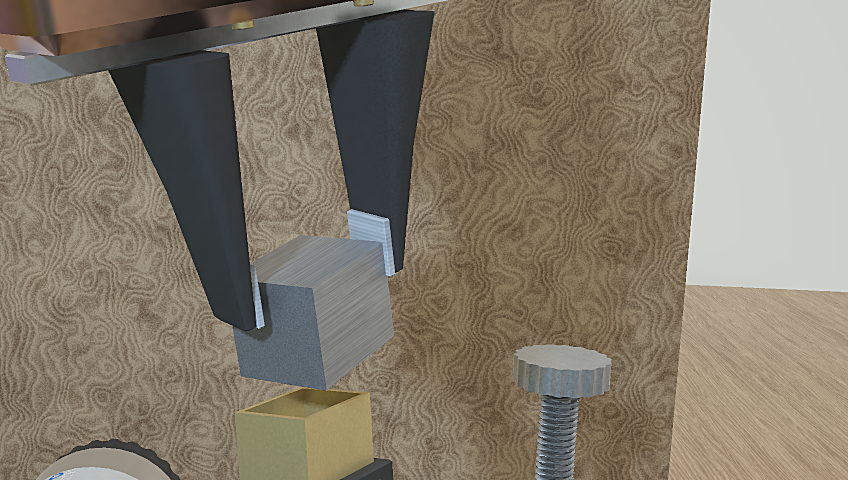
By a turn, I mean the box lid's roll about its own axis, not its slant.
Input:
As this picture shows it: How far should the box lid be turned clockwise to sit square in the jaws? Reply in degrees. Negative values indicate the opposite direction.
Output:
20
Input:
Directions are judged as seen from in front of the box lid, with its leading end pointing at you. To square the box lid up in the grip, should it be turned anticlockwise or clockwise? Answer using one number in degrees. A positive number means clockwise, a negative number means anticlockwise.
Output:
-20
